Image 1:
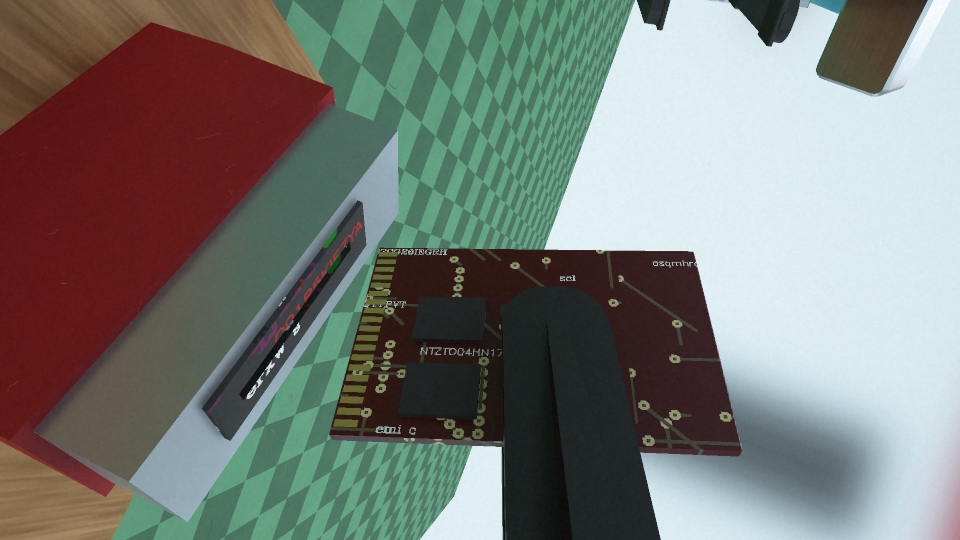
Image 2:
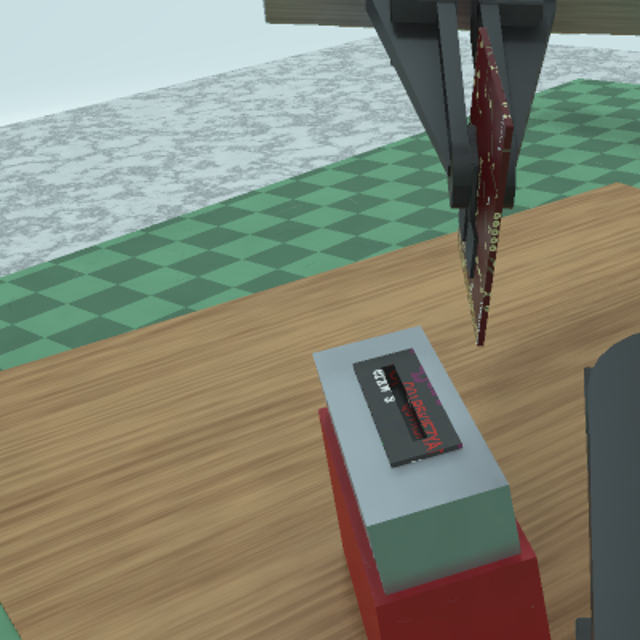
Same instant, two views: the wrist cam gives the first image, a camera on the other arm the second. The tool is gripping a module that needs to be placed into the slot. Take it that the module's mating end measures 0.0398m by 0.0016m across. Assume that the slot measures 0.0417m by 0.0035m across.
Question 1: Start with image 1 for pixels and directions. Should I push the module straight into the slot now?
No. Tilt the module's rear end 22.1 deg down in the image, pivoting on its leading end. Turn it 8.1 deg counterclockwise, as seen from its rear end. Move the module 0.15 cm down in the image and 2.44 cm away from the camera. Then push it straight in.
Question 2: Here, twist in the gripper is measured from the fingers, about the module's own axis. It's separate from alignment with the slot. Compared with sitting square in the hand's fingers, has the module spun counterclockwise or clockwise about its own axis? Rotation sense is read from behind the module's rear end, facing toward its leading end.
Counterclockwise
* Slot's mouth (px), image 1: (300, 314)
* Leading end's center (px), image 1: (357, 331)
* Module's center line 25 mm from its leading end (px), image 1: (503, 335)
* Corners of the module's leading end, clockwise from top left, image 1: (378, 248), (380, 254), (331, 439), (328, 433)
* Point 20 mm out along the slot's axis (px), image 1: (383, 352)
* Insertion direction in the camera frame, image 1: [-0.91, -0.39, 0.14]
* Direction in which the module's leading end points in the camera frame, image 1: [-1.00, -0.01, 0.09]
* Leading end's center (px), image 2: (469, 292)
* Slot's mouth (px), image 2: (402, 400)
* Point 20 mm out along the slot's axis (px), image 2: (385, 328)
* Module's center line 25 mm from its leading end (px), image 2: (479, 209)
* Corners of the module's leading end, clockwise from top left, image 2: (457, 242), (463, 242), (483, 346), (476, 346)
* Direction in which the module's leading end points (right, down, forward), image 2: [-0.14, 0.67, 0.73]
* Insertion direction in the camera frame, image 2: [0.13, 0.84, 0.52]
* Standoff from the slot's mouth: 2.02 cm
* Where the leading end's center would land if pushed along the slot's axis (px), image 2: (482, 363)
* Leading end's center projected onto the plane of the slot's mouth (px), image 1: (256, 285)
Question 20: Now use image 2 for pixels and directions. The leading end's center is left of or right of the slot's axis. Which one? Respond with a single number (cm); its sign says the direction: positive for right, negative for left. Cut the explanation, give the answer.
2.18
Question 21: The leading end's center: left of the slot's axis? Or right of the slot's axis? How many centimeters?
2.18 cm right
